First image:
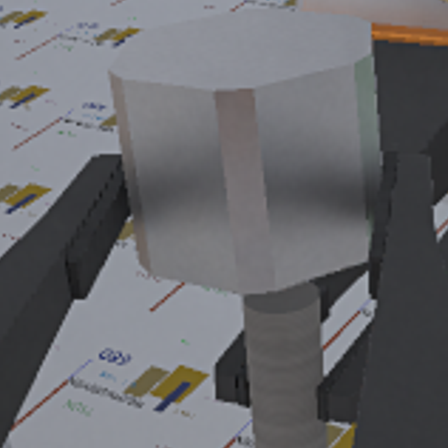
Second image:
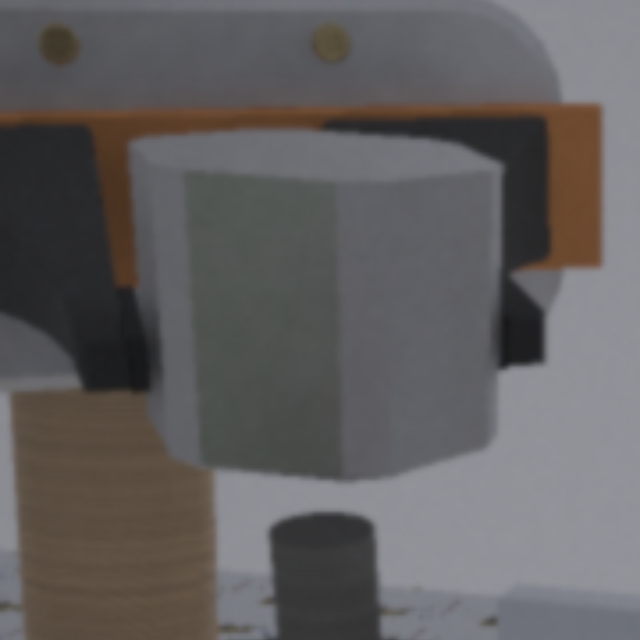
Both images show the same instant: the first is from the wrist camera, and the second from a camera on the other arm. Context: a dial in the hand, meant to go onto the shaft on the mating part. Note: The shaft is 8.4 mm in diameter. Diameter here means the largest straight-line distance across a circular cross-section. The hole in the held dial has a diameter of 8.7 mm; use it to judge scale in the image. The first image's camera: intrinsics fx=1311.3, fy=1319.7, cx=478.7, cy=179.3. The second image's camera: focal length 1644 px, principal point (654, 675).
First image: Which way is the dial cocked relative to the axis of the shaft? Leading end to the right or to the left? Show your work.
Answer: Leading end at (267, 235)
20 mm back along its center line: (246, 53)
If it were straight, that would be at (253, 52)
The difference has a component of 7.9 px to the left
At about 10.17 px/mm, that's 7.9 / 10.17 = 0.8 mm
Its rear end leans asin(0.8 / 20) = 2° that way, so its leading end points to the right
=> Right
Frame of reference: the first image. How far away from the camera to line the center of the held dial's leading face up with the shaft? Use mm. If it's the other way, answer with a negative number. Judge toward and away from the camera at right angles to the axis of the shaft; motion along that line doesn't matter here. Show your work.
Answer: The first image: leading end at (267, 235), shaft at (280, 295)
The second image: leading end at (323, 428), shaft at (322, 529)
Let g be the gap along the axis, d the offset away from the first image's camera, and s the offset to the right in the first image
s ≈ -1.0 mm
In the first image it looks 6.4 mm out along the axis: 0.89 g + 0.46 d = 6.4
In the second image it looks 7.8 mm out along the axis: 0.94 g - 0.33 d - 0.1 s = 7.8
Solving: g = 7.8 mm, d = -1.2 mm
=> +1.2
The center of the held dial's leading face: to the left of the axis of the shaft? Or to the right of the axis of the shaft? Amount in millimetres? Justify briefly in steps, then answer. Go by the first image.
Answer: Leading end at (267, 235), shaft at (280, 295)
Gap along the axis ≈ 7.8 mm
Pushed straight on, it lands at (271, 301)
Its miss has a component of 9.6 px to the left
Scale that way ≈ 9.33 px/mm
Offset = 9.6 / 9.33 = 1.0 mm
=> Left, 1.0 mm
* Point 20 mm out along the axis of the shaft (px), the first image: (269, 122)
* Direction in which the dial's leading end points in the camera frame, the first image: [0.04, 0.92, 0.39]
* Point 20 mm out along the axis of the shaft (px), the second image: (304, 276)
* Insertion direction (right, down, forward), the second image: [-0.02, 0.90, 0.43]
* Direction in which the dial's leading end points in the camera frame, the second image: [-0.06, 0.91, 0.42]
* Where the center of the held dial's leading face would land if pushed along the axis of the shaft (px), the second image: (329, 523)
